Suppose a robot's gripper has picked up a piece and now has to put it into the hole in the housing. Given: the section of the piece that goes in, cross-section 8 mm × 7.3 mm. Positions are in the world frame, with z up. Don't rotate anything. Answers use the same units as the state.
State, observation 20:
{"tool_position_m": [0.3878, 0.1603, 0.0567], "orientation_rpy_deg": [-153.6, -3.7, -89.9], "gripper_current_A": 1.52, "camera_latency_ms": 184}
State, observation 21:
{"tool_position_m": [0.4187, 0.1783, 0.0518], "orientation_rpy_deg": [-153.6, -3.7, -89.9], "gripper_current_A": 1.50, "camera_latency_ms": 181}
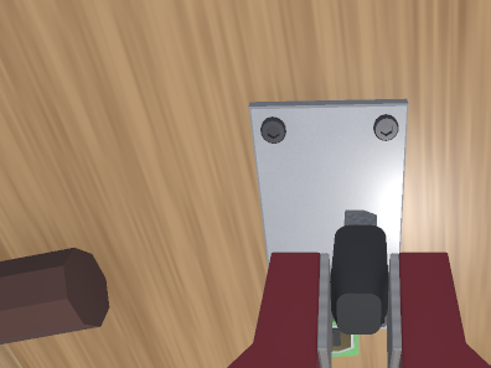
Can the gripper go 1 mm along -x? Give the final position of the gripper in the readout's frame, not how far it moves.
[0.4177, 0.1783, 0.0518]

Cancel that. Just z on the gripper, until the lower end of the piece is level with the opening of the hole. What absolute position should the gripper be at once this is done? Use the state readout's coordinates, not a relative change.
[0.4187, 0.1783, 0.0486]
